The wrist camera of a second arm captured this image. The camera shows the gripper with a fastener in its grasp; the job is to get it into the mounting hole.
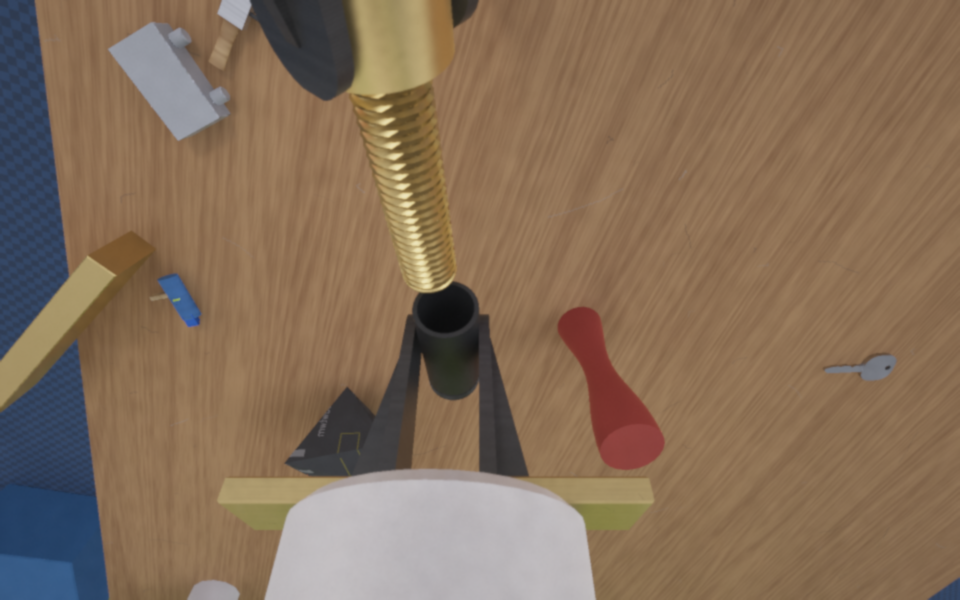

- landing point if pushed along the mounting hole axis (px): (431, 283)

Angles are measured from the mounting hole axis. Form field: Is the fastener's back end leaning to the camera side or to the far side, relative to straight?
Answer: The back end leans 2° to the far side.

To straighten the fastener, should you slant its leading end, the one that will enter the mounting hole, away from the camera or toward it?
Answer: away
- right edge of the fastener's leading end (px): (454, 268)
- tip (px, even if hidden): (429, 272)

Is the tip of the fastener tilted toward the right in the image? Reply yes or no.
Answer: yes

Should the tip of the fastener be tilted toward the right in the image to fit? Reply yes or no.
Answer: no
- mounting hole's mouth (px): (445, 308)

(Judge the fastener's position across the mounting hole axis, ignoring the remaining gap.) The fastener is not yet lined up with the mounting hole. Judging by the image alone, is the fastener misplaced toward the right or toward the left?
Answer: Toward the left

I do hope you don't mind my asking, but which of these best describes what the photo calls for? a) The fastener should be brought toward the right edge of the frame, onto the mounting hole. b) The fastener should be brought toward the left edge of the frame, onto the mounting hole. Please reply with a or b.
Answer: a

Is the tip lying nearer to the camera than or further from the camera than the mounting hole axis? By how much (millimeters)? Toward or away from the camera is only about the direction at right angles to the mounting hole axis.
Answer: 9.4 mm further

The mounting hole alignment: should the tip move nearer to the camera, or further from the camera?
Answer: nearer
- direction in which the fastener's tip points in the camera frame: [0.04, 0.56, 0.83]
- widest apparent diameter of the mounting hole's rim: 58 px
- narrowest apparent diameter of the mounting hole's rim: 49 px
